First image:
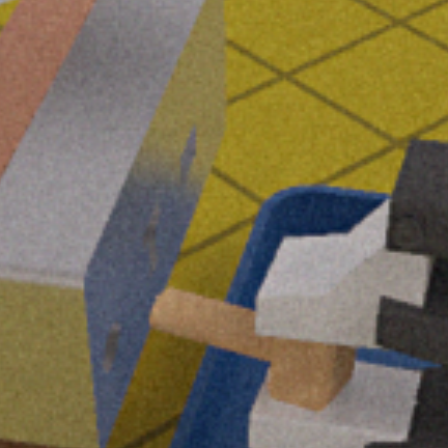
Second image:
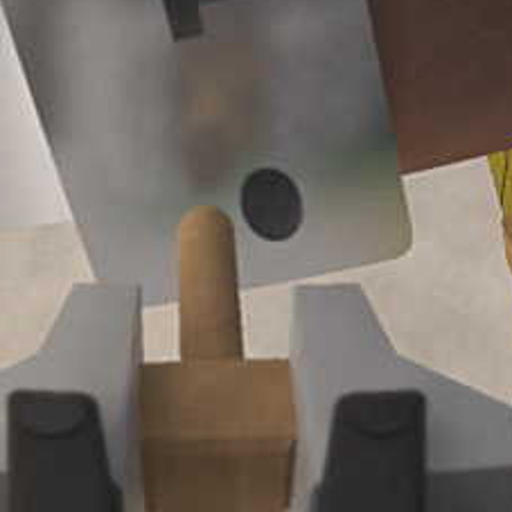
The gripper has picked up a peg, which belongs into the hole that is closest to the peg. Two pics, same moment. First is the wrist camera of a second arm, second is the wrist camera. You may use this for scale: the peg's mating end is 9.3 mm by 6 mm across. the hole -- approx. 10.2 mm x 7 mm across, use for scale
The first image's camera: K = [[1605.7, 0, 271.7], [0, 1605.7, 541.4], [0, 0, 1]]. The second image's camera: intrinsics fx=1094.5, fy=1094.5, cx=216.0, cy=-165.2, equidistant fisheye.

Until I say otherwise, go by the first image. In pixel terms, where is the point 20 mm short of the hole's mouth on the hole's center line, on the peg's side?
(233, 362)
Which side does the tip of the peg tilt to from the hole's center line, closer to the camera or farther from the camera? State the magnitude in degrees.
farther, 10 deg
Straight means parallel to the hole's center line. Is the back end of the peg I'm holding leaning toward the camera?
Yes.
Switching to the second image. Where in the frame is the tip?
(205, 234)
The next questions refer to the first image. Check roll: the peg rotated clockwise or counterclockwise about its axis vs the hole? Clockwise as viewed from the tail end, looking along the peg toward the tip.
clockwise
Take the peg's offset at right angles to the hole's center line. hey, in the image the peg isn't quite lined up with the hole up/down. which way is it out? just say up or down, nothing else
up
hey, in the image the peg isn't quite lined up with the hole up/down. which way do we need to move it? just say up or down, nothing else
down
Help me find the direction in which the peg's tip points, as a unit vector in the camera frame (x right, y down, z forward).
[-0.92, -0.29, 0.26]
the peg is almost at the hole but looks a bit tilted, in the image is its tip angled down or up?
its tip is angled up.
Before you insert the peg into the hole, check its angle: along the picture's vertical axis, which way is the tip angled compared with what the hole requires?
Up
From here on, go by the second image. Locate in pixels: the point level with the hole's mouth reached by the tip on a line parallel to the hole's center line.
(206, 195)
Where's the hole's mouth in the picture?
(271, 205)
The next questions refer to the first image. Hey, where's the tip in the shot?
(161, 308)
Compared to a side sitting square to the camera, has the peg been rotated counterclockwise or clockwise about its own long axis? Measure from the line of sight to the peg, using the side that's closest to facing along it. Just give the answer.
counterclockwise
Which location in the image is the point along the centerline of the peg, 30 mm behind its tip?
(338, 357)
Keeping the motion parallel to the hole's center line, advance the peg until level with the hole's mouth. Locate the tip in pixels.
(113, 301)
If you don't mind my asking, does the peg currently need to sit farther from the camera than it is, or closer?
farther
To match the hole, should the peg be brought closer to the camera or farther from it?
Farther
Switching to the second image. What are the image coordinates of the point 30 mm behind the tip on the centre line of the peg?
(218, 476)
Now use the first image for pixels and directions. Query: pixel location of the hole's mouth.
(111, 346)
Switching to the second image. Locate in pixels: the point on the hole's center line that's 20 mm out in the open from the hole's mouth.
(279, 314)
